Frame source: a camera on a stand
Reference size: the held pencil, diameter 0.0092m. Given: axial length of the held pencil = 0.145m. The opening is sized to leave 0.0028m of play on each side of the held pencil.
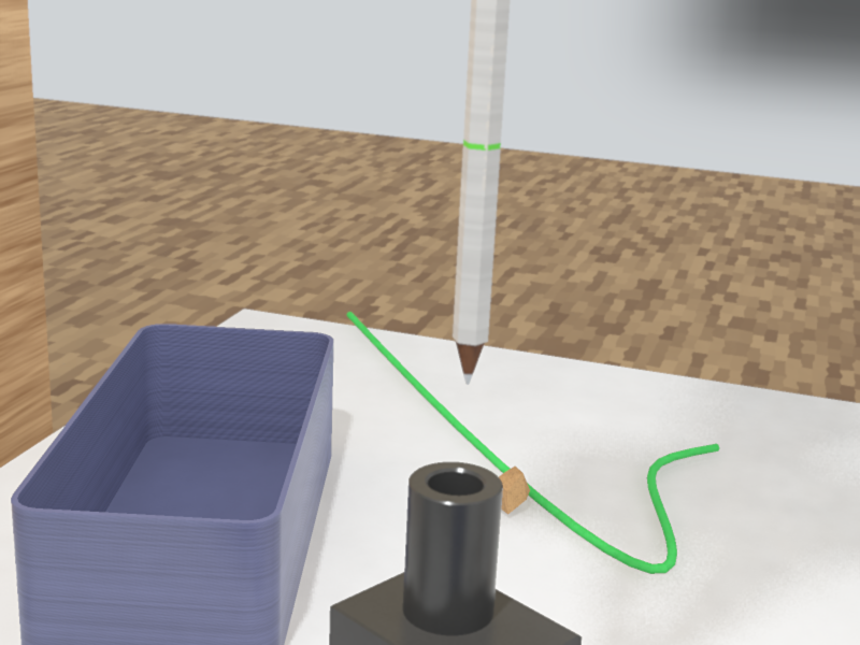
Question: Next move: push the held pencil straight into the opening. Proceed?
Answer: Yes. It's lined up and straight, so slide it straight in.
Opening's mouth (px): (455, 481)
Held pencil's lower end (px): (467, 383)
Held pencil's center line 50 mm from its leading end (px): (479, 192)
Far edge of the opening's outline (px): (456, 469)
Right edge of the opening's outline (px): (483, 483)
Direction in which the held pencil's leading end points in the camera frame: [-0.05, 0.94, 0.33]
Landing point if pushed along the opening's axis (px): (461, 479)
